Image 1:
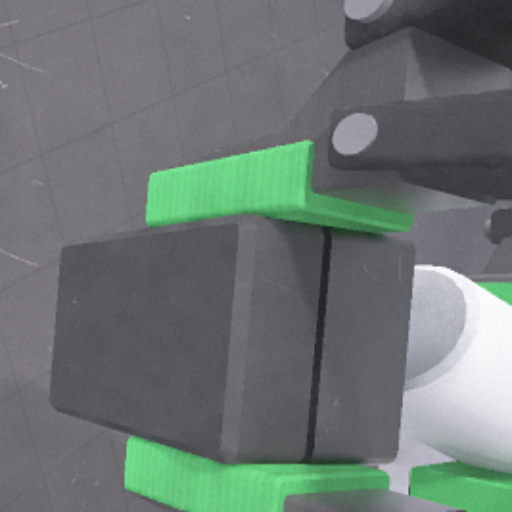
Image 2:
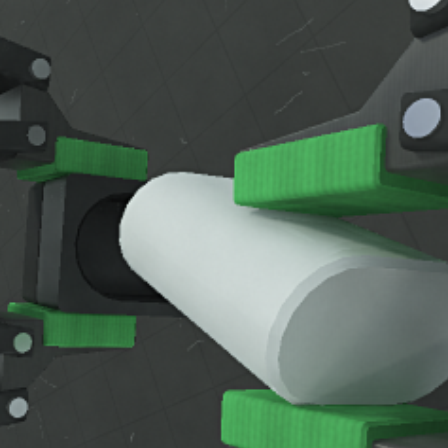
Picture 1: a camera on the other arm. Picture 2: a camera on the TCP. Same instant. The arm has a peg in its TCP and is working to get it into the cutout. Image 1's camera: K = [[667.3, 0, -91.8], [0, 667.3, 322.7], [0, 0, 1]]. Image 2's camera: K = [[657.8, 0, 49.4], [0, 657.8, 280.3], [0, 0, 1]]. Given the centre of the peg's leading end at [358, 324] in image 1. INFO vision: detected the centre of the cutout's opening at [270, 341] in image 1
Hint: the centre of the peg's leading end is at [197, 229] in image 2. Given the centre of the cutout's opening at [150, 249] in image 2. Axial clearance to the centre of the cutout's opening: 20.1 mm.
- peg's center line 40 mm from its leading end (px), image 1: [494, 400]
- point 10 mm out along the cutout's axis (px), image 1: [314, 345]
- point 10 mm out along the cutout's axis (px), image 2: [171, 249]
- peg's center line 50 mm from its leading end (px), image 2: [364, 329]
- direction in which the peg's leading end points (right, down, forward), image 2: [-0.30, -0.36, 0.88]
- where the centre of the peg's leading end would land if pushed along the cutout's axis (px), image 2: [152, 230]
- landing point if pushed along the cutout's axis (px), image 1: [272, 316]
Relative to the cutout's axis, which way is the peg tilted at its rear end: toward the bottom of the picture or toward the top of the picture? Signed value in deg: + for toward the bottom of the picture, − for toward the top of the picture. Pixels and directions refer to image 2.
+18
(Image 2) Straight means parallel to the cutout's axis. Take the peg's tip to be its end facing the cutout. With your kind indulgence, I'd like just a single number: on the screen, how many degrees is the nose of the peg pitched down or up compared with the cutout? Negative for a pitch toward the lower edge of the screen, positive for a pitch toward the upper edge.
+18°
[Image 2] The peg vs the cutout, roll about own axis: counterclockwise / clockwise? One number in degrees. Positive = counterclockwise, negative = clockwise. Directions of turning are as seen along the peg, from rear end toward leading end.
0
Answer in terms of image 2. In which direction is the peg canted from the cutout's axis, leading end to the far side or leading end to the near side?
far side
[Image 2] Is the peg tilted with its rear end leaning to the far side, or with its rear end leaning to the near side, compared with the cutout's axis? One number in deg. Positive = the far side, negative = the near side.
-2
